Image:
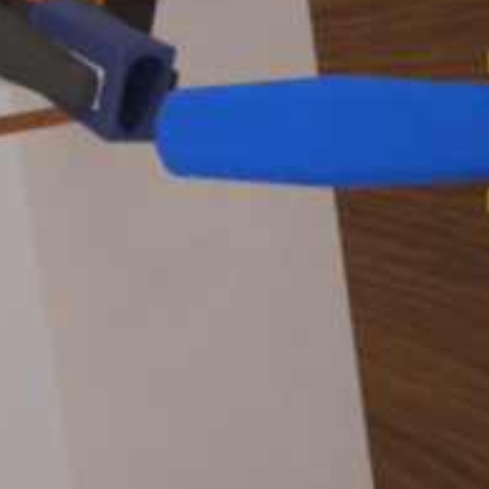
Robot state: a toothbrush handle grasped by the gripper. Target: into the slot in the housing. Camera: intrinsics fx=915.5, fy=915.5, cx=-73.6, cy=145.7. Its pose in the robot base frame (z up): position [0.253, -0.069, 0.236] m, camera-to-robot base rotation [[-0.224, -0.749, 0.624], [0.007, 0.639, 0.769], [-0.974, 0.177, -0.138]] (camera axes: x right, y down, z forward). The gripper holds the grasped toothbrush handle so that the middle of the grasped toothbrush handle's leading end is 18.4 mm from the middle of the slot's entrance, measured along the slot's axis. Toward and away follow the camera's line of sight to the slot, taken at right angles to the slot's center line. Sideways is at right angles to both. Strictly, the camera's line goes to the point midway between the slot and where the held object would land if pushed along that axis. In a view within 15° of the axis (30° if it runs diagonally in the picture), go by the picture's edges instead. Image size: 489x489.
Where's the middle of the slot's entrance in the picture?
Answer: [141, 95]
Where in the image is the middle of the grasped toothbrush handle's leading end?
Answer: [166, 132]
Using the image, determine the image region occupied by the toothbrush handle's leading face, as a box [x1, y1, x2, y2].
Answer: [155, 106, 177, 158]
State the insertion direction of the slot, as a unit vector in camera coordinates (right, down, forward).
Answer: [-0.30, -0.35, 0.89]
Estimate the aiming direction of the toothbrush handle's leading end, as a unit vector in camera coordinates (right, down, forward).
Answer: [-0.32, -0.01, 0.95]
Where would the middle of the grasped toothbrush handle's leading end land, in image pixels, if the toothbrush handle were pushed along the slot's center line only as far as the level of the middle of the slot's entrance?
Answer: [111, 98]
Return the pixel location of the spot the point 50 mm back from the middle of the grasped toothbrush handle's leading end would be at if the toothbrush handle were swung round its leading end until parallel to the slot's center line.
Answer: [406, 282]
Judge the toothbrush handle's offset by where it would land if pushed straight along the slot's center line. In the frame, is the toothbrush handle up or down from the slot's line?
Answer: It's down from the line in the frame.
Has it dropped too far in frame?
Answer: Yes
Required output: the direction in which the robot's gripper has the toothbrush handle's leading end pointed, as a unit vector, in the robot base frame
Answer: [0.67, 0.72, 0.18]
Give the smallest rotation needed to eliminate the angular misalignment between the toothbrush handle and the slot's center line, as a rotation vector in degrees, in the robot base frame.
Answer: [0, 5, -19]
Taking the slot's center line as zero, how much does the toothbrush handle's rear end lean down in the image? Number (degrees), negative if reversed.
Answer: -18
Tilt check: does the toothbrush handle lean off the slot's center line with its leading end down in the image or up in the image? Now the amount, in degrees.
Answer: Down, 18 deg
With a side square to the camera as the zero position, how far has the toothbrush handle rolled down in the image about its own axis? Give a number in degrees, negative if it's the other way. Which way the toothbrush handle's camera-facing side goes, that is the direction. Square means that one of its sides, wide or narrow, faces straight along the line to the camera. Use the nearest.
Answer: 0
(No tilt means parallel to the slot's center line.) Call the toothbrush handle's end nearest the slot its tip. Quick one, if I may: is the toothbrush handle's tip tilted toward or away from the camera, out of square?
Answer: Away
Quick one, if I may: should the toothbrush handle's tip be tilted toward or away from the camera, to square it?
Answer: Toward
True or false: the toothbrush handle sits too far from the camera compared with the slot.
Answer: False
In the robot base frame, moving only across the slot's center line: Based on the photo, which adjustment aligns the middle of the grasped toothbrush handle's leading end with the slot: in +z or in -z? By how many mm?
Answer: -z, 6.0 mm
